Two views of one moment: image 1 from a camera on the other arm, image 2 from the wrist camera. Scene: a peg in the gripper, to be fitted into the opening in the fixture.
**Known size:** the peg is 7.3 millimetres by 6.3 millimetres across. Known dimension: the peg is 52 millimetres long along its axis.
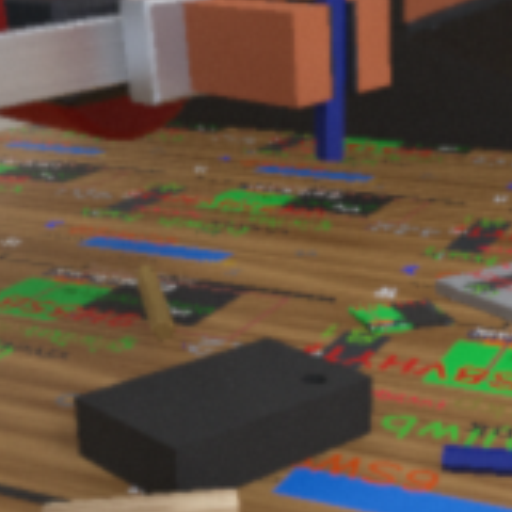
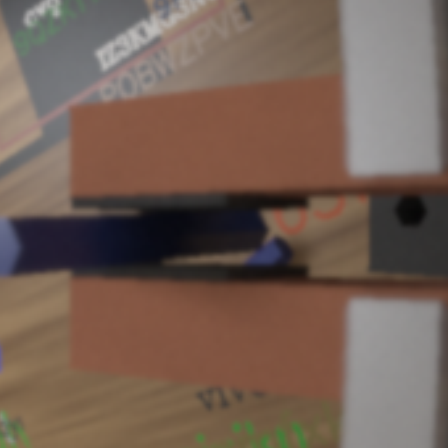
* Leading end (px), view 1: [330, 158]
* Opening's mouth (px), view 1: [314, 379]
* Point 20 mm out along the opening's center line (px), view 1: [315, 308]
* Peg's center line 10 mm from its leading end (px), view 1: [330, 117]
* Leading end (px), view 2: [249, 230]
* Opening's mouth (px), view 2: [410, 211]
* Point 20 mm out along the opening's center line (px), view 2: [375, 216]
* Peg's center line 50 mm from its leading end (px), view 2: [12, 246]
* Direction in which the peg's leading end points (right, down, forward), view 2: [0.73, -0.04, 0.69]
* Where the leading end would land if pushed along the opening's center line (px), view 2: [390, 210]
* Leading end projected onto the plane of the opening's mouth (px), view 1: [326, 383]
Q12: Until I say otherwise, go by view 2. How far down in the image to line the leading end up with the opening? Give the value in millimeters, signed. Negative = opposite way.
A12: 0.6
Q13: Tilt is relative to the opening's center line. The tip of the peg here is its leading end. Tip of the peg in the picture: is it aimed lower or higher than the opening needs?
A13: lower
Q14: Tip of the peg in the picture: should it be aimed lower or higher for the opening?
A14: higher
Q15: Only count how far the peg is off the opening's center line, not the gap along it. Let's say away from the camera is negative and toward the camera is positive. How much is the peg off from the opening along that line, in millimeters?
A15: -4.5 mm
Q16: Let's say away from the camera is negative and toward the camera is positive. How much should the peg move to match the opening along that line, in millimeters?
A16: +4.5 mm
